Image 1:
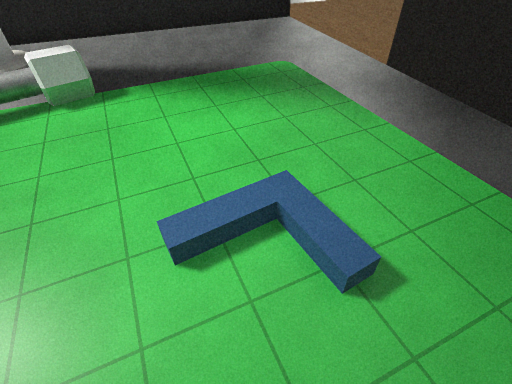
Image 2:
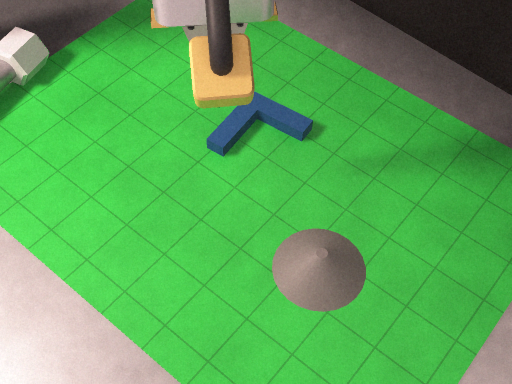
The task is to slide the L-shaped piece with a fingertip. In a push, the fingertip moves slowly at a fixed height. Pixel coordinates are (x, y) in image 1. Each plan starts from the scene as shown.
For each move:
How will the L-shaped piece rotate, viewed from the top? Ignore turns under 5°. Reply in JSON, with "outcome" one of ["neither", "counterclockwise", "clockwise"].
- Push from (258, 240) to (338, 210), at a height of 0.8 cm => {"outcome": "counterclockwise"}
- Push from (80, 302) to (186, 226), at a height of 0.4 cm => {"outcome": "clockwise"}
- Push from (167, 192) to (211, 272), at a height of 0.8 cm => {"outcome": "counterclockwise"}
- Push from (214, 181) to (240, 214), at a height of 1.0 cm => {"outcome": "counterclockwise"}
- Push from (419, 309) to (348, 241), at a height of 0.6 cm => {"outcome": "counterclockwise"}
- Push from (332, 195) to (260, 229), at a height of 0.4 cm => {"outcome": "neither"}
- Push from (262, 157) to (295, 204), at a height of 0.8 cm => {"outcome": "clockwise"}
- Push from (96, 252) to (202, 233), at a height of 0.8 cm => {"outcome": "neither"}
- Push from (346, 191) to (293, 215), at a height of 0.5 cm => {"outcome": "neither"}
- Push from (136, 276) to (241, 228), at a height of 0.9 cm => {"outcome": "neither"}
